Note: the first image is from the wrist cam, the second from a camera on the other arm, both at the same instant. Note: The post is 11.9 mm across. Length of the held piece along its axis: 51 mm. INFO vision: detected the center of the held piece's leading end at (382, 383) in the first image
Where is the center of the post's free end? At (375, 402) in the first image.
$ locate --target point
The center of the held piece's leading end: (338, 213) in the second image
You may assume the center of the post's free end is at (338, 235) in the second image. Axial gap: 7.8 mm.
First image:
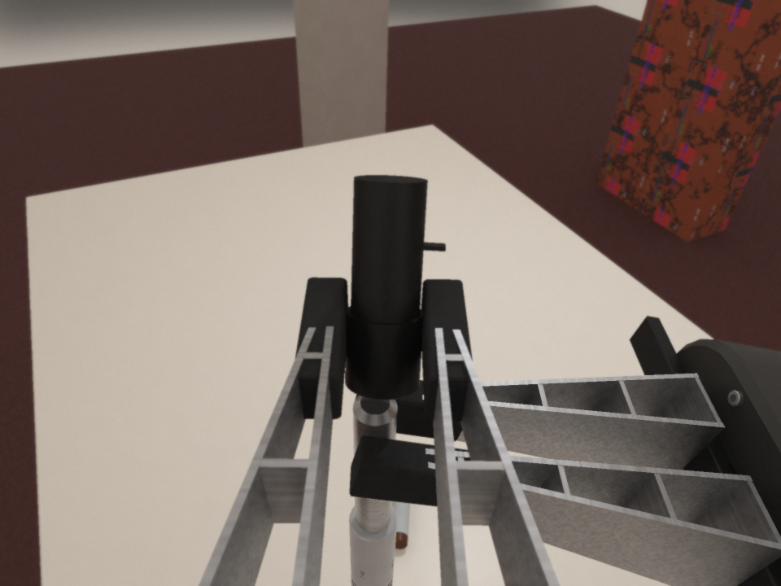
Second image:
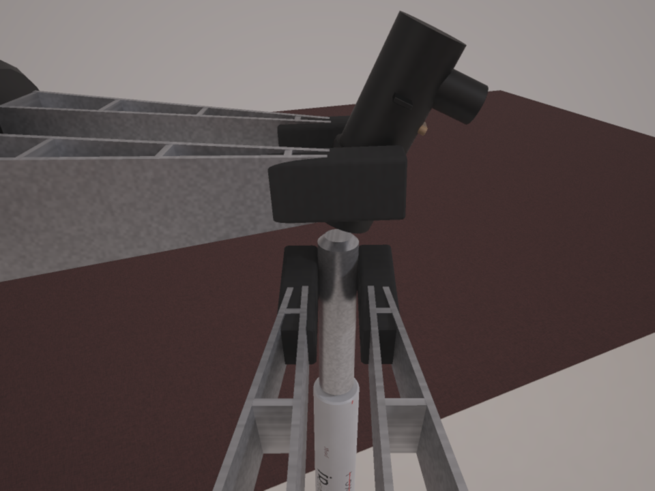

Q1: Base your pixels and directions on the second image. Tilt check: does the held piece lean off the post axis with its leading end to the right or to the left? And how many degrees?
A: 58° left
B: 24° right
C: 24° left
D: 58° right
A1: C
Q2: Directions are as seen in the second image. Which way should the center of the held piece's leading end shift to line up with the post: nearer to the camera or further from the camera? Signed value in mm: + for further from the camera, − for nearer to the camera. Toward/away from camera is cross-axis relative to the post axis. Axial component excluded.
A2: 2
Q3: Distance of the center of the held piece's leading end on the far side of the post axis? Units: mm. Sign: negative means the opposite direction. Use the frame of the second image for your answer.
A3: -2
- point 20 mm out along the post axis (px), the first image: (376, 349)
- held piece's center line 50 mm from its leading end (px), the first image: (390, 185)
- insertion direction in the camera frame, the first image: [-0.03, 0.76, 0.65]
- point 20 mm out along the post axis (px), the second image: (339, 169)
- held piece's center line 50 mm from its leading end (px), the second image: (429, 34)
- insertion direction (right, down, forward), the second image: [0.00, 0.87, 0.50]
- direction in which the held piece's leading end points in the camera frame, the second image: [-0.40, 0.78, 0.47]
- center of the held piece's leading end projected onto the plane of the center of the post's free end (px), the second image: (338, 238)
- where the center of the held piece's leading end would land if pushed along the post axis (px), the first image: (381, 403)
